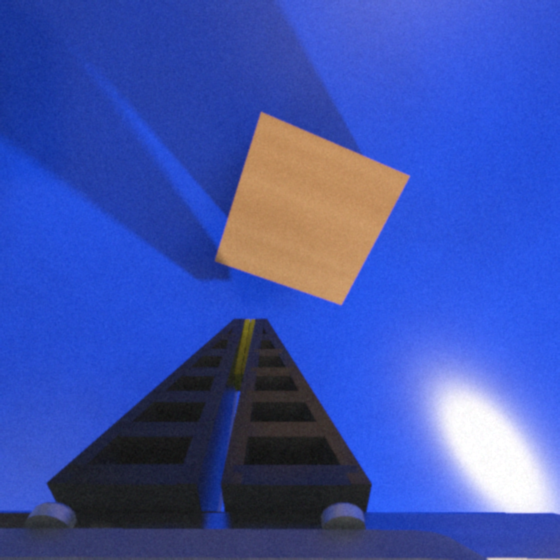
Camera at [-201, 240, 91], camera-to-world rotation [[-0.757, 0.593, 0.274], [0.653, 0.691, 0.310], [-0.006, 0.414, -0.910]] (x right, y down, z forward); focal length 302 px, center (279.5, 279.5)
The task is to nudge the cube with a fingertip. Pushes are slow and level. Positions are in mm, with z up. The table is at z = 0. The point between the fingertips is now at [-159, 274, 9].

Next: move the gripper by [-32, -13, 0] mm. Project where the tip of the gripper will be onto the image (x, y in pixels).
[304, 230]

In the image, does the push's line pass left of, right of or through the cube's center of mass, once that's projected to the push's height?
Right of it

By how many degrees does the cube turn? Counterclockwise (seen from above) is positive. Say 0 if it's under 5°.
21

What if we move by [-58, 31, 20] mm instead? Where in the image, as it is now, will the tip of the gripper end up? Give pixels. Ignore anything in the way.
[511, 322]

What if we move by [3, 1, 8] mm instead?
[243, 349]
